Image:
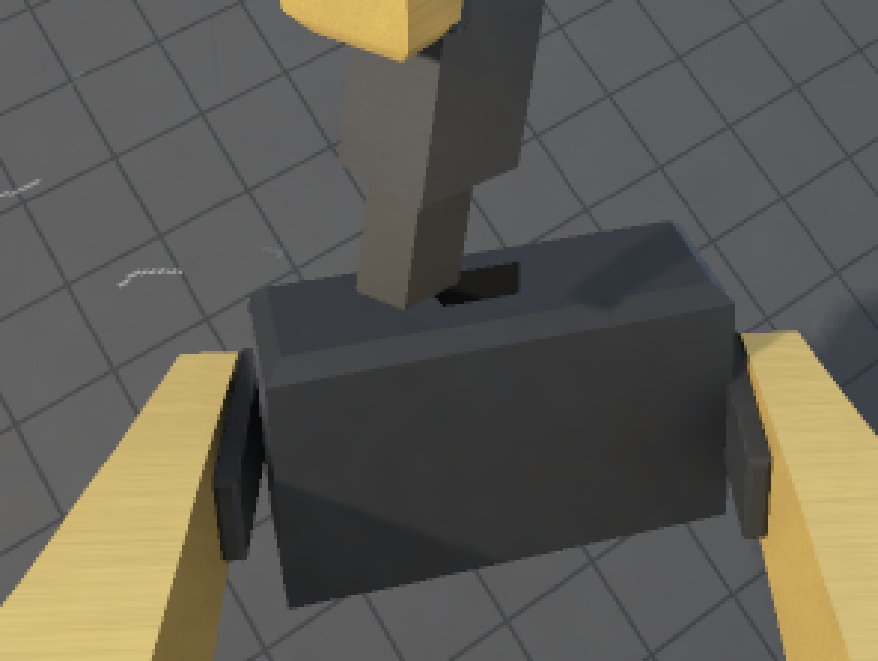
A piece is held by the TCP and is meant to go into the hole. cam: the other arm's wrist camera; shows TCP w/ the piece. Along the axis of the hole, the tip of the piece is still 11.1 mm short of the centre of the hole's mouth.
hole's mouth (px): x=475, y=284
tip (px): x=412, y=285
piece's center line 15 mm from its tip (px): x=438, y=101
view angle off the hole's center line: 56.7 degrees
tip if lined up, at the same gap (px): x=471, y=171
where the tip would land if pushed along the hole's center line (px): x=419, y=409
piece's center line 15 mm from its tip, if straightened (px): x=402, y=101

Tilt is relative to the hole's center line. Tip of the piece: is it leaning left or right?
Left.

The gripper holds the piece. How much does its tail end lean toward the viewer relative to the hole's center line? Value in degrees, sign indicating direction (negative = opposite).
-0.8

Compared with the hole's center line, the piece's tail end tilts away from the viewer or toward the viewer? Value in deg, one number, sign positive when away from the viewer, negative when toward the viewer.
0.8

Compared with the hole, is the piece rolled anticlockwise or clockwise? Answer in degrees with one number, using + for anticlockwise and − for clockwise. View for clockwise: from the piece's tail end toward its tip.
35.1

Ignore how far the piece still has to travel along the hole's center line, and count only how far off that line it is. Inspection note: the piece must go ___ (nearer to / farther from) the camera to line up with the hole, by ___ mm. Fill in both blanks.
Farther from, 16.5 mm
